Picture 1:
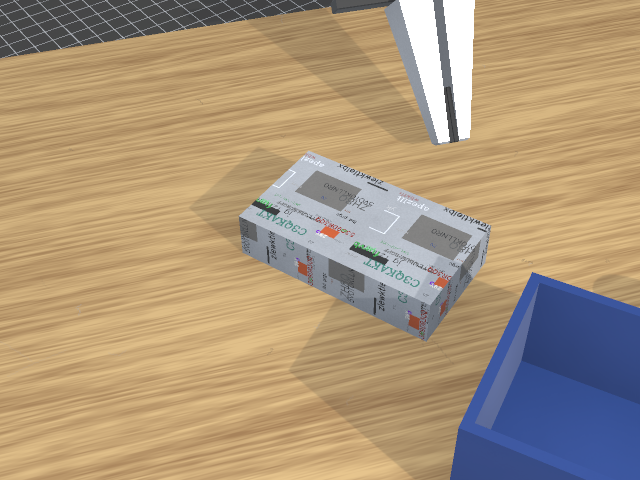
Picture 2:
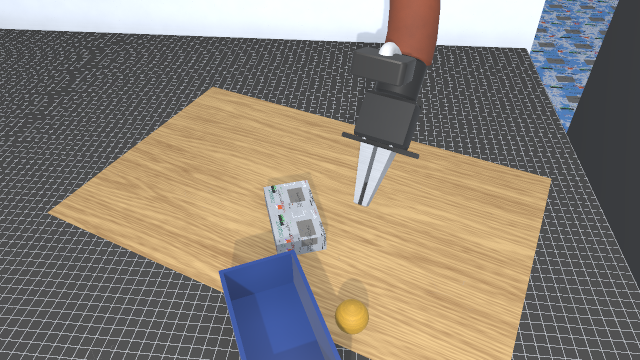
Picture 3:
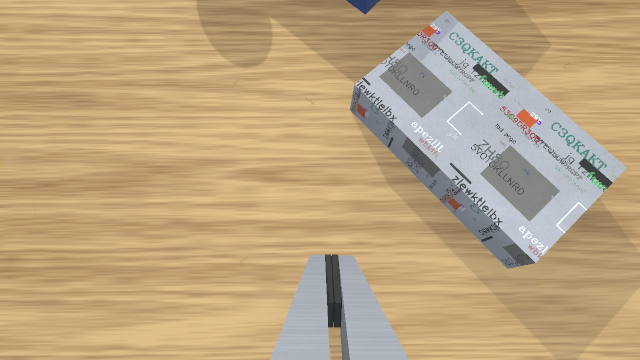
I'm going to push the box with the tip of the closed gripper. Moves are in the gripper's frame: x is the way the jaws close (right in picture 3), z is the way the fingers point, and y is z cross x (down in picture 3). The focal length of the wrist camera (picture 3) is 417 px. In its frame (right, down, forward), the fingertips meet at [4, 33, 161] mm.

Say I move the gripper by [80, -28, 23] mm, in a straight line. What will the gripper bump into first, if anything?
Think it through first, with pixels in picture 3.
Path of the gripper's tip: [331, 266] to [523, 177]
Height above the table: 12 mm to 12 mm
After 49 mm, a finger hits the box at [465, 203].
Answer: The box
